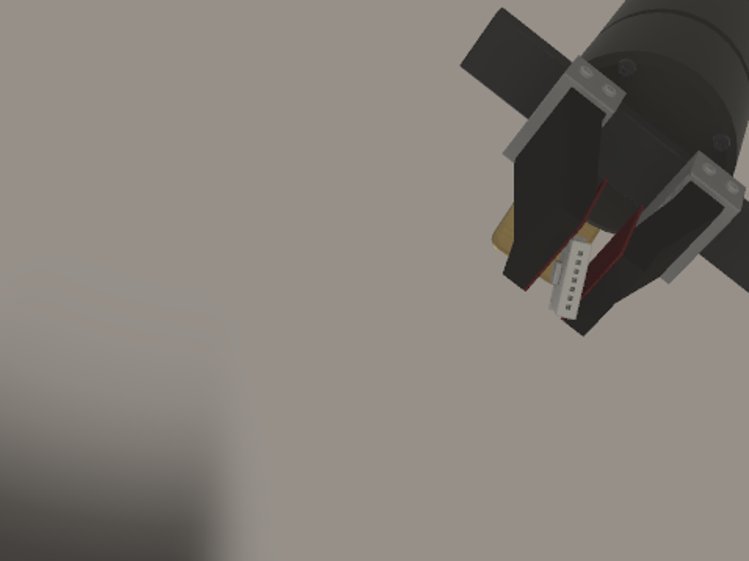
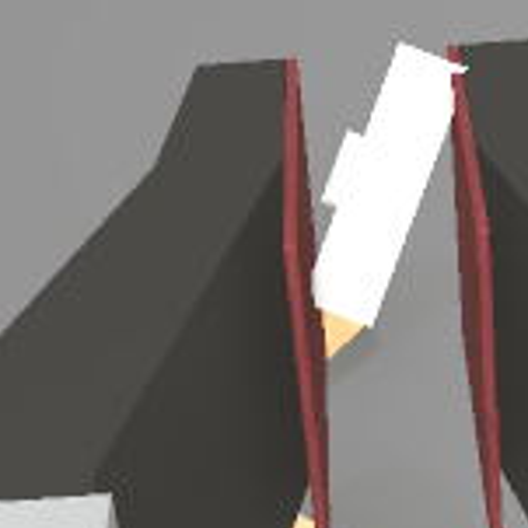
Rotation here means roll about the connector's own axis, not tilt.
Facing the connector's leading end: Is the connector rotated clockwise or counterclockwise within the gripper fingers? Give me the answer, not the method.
Counterclockwise
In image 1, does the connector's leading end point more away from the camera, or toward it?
Toward
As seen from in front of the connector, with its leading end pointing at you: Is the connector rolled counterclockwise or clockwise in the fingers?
Counterclockwise
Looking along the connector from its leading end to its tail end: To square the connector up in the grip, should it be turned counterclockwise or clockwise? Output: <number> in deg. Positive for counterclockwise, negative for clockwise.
-25
